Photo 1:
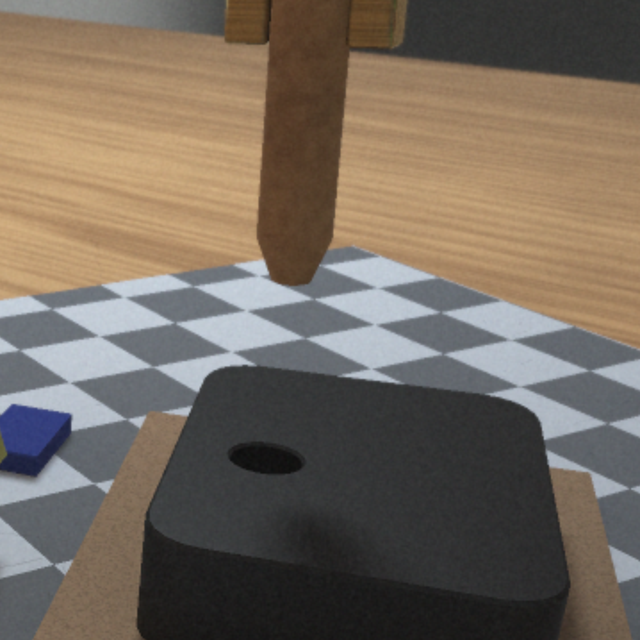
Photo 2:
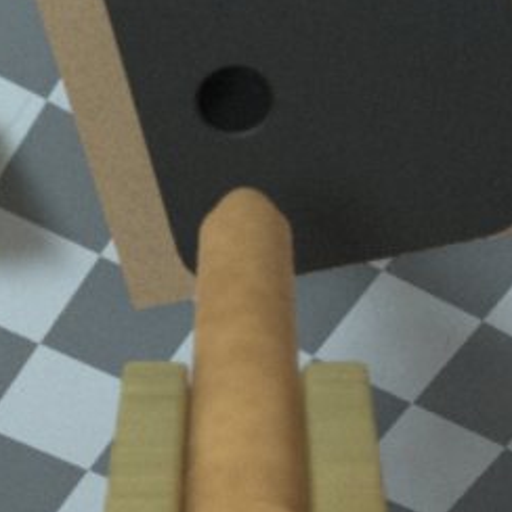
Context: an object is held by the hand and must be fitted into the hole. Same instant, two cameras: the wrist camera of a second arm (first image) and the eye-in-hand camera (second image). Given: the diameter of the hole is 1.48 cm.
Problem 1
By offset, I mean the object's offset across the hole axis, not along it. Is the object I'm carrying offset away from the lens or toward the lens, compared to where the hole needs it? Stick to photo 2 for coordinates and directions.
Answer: It's offset toward the lens.

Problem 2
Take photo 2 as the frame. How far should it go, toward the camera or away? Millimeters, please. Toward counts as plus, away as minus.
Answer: -1 mm
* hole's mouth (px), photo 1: x=266, y=457
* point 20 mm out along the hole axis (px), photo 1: x=277, y=369
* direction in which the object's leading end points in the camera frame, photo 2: [0.00, -0.42, 0.91]
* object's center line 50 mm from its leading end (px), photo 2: x=245, y=423
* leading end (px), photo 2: x=245, y=207
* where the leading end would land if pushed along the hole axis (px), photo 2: x=236, y=98

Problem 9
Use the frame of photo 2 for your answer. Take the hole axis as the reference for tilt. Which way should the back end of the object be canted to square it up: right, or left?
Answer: It should be canted right.
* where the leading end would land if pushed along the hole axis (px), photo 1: x=269, y=456
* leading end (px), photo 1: x=290, y=280
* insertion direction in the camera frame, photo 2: [-0.04, -0.42, 0.91]
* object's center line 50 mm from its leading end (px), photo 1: x=311, y=18

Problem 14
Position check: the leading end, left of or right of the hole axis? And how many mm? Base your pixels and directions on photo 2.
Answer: 0 mm
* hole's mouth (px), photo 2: x=234, y=101

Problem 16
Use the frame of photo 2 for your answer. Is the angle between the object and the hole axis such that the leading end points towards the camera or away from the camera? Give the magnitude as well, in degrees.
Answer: 0 degrees
